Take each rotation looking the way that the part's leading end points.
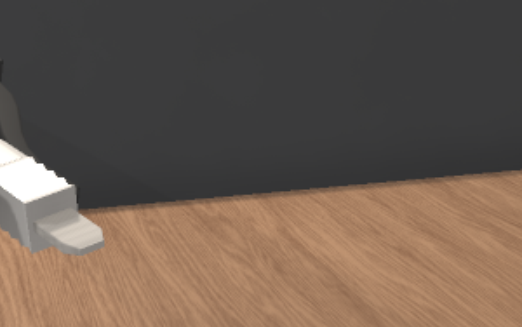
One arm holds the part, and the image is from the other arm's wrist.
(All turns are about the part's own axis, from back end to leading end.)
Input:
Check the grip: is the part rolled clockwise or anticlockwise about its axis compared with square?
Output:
Clockwise

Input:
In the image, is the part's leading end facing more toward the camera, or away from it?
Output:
Toward
